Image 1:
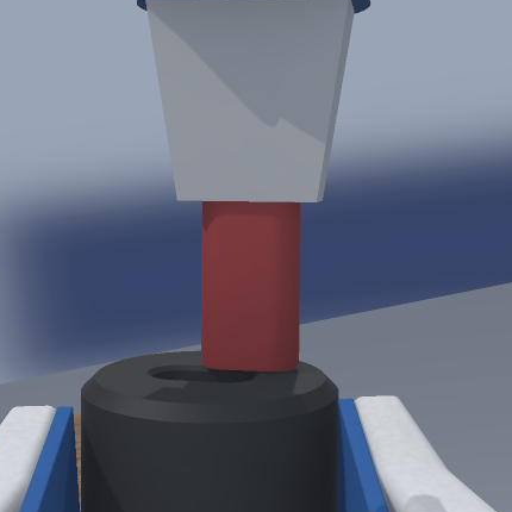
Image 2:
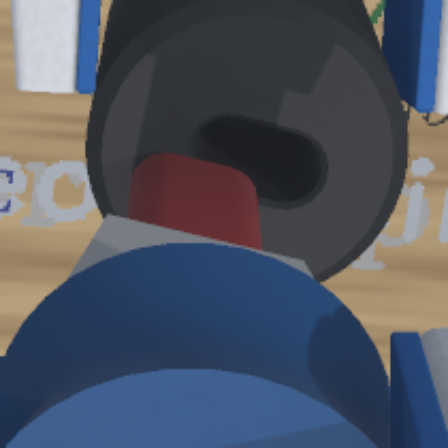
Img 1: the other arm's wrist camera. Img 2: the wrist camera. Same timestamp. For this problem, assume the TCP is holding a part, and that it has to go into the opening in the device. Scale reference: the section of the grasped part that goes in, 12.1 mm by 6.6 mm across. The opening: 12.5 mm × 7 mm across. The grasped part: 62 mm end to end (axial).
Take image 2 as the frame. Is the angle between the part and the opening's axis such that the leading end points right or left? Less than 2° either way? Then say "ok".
ok
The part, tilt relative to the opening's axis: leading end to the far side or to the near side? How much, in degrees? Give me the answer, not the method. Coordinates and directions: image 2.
near side, 2°
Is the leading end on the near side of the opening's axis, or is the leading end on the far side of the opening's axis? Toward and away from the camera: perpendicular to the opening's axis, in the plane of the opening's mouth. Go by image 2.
far side
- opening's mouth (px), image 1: [202, 373]
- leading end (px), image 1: [249, 365]
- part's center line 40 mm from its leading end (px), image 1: [252, 39]
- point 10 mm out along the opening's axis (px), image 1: [203, 290]
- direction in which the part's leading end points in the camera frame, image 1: [-0.01, 1.00, 0.04]
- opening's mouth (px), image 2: [256, 162]
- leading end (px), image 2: [193, 190]
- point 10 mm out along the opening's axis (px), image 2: [260, 199]
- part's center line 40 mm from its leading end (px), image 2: [193, 395]
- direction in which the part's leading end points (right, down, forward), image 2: [0.00, -0.30, 0.95]
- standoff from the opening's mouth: 0.3 mm
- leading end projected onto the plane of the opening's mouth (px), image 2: [193, 189]
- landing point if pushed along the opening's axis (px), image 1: [249, 367]
